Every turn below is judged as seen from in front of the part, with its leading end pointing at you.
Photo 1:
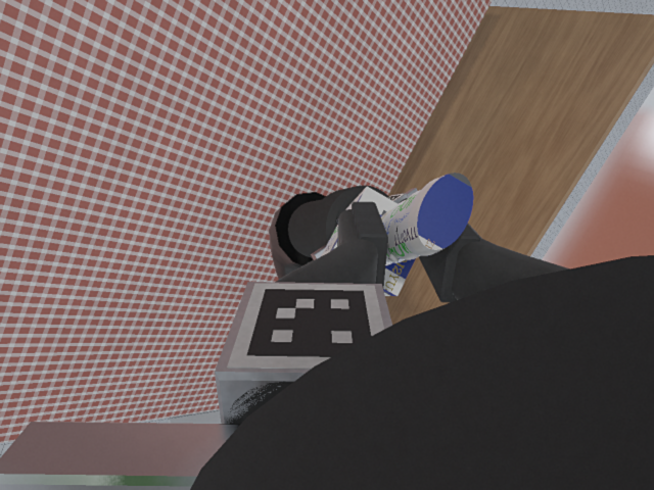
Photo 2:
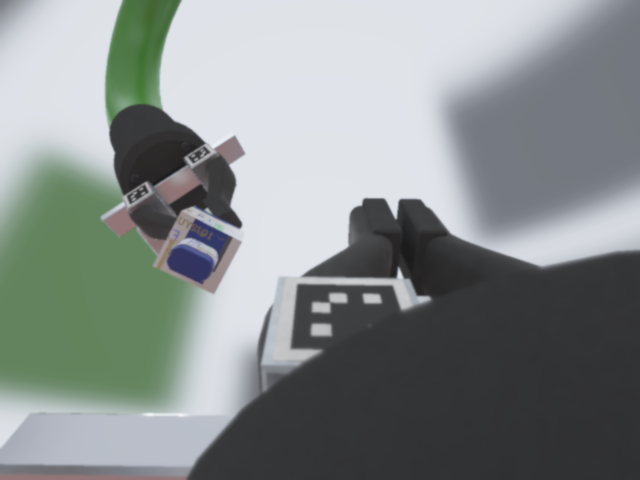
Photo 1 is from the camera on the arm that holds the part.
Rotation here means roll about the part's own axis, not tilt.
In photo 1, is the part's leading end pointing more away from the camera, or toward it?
away
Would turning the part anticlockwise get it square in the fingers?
no
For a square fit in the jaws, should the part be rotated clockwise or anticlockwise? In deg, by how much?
27° clockwise
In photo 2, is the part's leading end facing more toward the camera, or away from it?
toward
